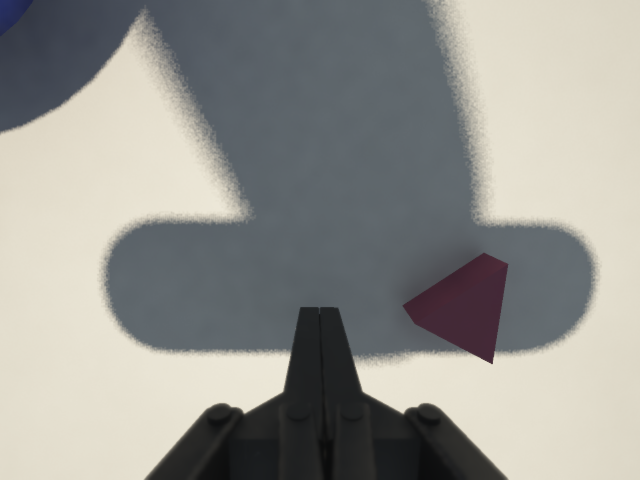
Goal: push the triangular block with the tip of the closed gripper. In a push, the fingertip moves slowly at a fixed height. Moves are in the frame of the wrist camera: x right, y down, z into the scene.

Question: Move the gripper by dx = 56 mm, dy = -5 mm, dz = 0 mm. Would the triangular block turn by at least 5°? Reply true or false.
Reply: false

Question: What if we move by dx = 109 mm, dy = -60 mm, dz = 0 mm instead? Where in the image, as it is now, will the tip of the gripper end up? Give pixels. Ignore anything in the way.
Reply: [611, 169]
